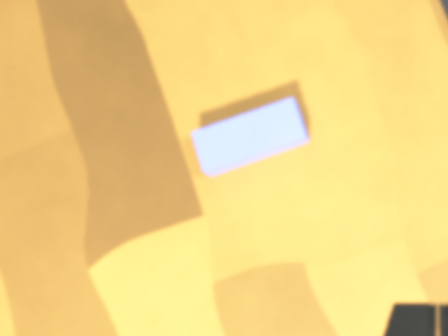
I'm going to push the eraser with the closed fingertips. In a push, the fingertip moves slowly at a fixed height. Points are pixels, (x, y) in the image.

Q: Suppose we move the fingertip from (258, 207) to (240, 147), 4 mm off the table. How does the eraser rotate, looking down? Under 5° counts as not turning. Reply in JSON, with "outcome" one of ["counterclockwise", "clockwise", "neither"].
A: {"outcome": "clockwise"}
